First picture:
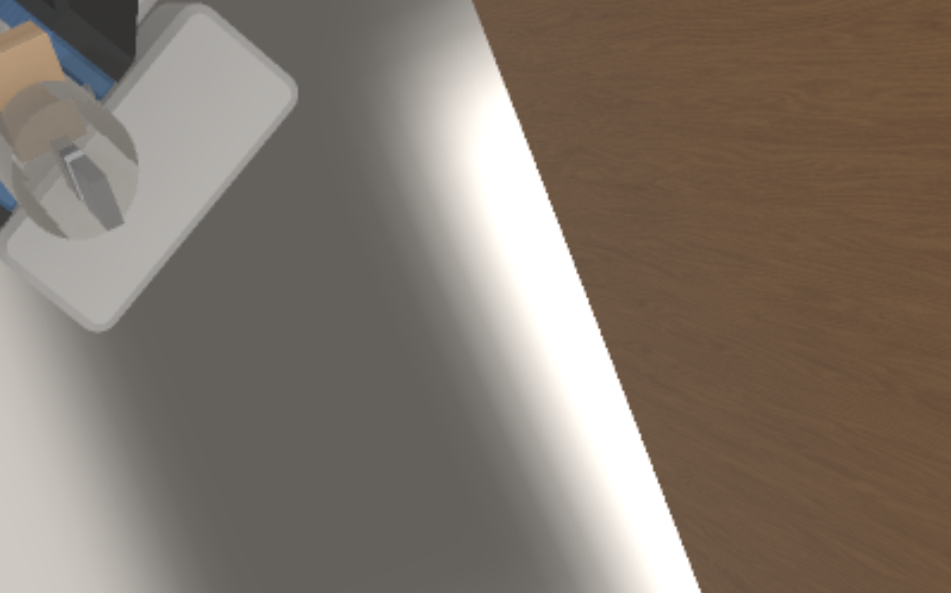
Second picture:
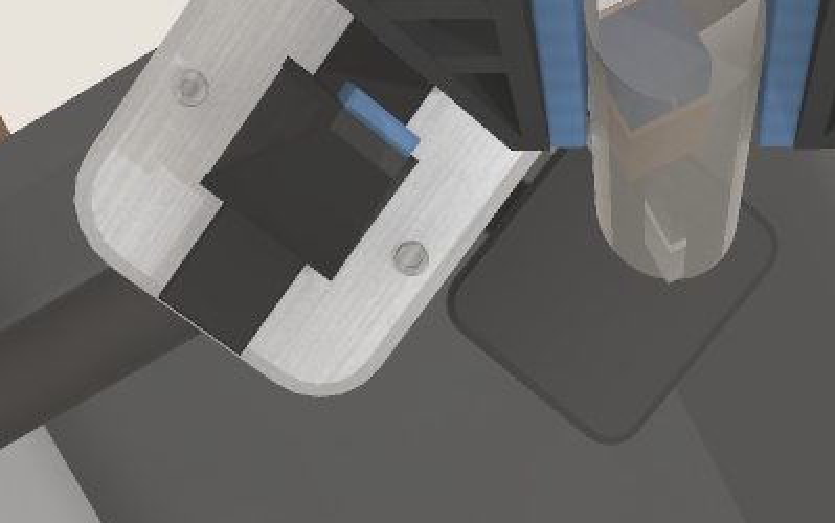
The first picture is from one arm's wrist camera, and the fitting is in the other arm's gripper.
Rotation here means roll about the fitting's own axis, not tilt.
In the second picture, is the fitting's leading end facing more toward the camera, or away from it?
Away
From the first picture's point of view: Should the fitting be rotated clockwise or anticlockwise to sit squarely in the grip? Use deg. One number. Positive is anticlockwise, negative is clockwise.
+29
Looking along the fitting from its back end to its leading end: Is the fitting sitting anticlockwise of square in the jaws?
Yes
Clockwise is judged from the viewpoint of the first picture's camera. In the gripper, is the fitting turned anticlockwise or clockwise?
Clockwise
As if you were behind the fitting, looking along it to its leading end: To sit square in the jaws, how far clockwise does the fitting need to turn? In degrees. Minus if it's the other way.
+29
